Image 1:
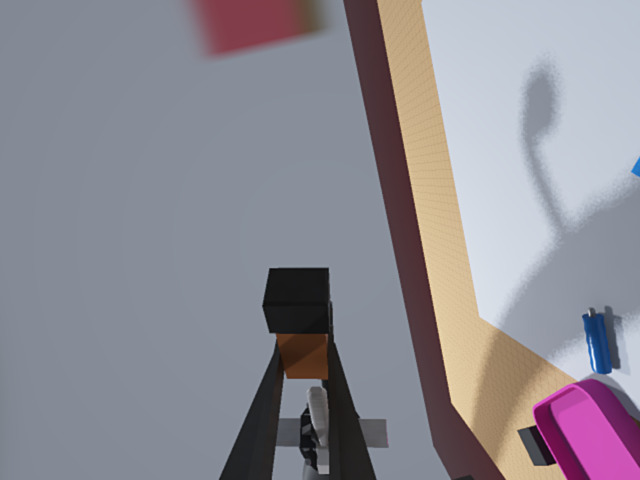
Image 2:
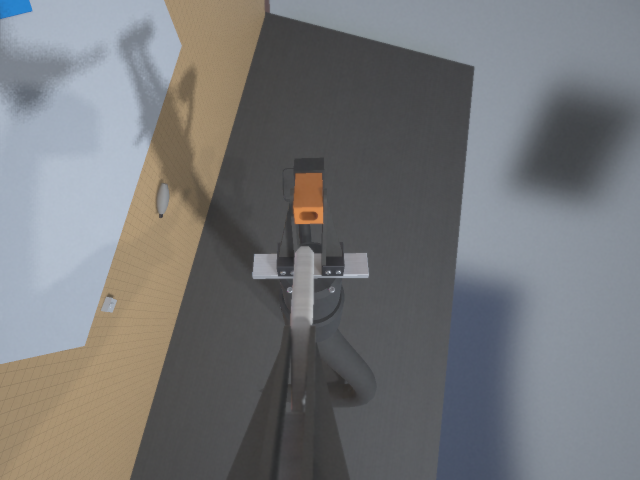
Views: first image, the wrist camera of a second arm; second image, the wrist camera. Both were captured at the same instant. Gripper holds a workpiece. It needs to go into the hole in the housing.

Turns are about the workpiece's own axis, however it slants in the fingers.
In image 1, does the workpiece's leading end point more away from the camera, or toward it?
toward

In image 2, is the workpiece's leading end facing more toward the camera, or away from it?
away
